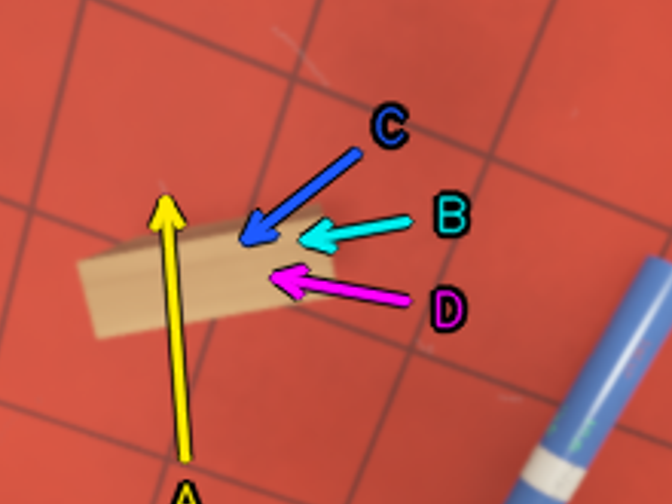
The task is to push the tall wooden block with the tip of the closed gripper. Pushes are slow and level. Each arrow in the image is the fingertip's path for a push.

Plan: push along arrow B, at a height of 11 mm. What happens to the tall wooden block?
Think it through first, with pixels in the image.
The push goes from (407, 221) to (305, 240).
In the image, it goes mostly left.
The center of mass is at (222, 262). Projected to the push's height, it's at (230, 253).
The push's line passes through the center of mass.
Pushing left, through the center of mass, slides it with almost no turn.
Answer: It slides along with almost no turn.
